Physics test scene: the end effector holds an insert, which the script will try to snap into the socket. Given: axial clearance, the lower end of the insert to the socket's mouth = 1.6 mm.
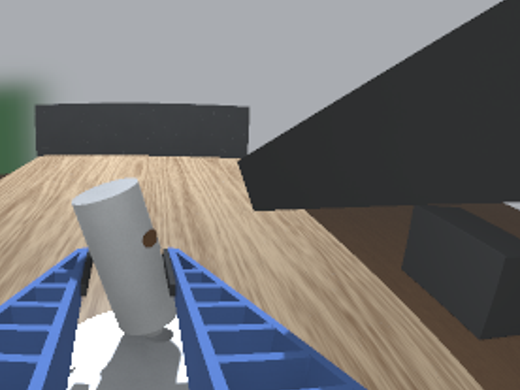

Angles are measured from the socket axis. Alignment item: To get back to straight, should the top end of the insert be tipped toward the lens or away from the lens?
The top end should be tipped 2.4° away from the lens.

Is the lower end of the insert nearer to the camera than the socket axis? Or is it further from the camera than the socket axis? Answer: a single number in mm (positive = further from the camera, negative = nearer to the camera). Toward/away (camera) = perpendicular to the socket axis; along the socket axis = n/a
0.4

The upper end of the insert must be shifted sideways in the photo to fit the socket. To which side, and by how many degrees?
Right, 17.7°

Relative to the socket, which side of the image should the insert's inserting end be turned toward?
Left

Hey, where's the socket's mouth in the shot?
[159, 334]

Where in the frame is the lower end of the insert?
[153, 330]

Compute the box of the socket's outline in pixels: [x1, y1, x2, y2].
[145, 327, 172, 341]

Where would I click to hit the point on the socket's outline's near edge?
[158, 341]

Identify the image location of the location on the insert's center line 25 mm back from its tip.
[135, 281]

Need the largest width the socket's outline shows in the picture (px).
27

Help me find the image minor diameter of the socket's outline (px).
14

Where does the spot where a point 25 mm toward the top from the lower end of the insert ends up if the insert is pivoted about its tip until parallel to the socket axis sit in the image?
[154, 278]

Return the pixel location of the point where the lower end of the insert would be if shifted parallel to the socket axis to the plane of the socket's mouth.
[152, 333]
